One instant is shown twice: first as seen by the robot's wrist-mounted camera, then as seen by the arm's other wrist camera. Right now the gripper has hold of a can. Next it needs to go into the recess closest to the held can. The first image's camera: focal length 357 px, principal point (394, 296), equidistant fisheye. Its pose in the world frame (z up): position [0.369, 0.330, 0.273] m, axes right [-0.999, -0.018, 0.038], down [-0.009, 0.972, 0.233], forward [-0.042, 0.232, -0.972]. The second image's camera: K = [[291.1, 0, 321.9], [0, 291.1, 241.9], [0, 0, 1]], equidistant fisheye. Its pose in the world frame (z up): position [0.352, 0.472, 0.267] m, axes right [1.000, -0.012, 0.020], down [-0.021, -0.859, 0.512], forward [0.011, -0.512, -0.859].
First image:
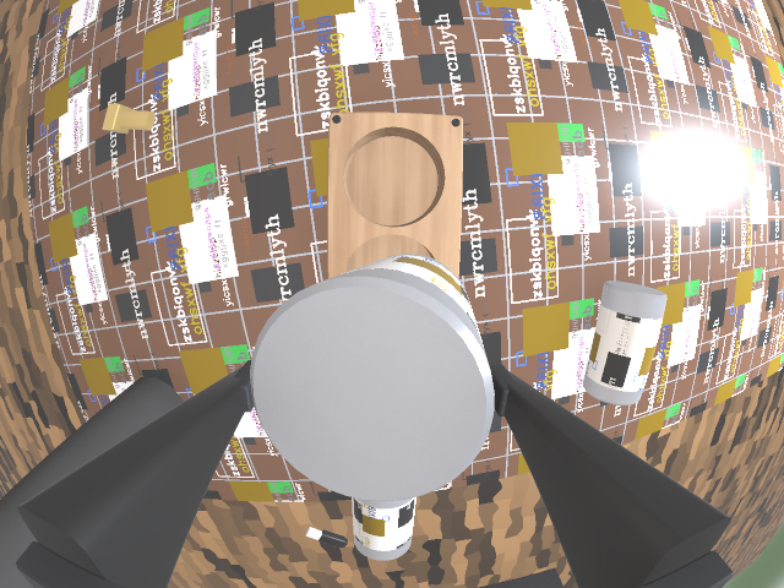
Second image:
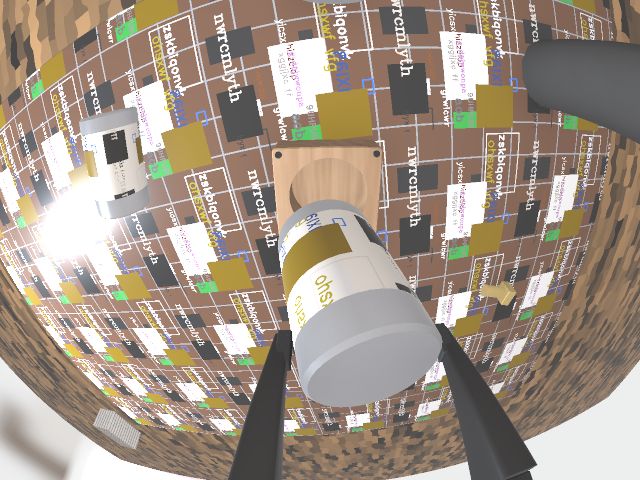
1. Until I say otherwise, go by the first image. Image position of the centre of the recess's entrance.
(392, 284)

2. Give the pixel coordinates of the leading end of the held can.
(409, 314)

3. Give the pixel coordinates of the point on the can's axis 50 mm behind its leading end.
(393, 345)

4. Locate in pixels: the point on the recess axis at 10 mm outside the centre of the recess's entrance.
(392, 287)

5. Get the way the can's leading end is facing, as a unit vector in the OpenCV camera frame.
[0.15, -0.17, 0.97]

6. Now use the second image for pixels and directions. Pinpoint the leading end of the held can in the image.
(324, 240)

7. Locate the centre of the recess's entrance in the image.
(329, 196)

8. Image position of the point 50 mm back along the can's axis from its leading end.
(345, 294)

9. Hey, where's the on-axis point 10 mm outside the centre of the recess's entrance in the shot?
(329, 200)

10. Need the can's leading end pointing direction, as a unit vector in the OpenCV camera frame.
[-0.21, -0.55, 0.81]

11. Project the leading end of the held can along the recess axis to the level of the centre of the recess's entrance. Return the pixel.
(322, 196)

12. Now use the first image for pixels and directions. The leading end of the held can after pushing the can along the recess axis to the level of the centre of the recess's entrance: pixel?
(400, 284)

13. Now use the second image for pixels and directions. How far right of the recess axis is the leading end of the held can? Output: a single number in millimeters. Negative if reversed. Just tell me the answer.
-6.0

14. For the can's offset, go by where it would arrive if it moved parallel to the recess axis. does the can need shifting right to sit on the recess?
yes

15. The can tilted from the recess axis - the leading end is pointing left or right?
Left

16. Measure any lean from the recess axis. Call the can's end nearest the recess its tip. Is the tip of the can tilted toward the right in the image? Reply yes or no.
no

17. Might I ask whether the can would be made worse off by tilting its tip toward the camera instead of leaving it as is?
Yes

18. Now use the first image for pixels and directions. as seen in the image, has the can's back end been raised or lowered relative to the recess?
it's been raised.

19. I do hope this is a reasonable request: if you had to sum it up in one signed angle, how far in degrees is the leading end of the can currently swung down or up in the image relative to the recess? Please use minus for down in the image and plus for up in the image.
-3.6°
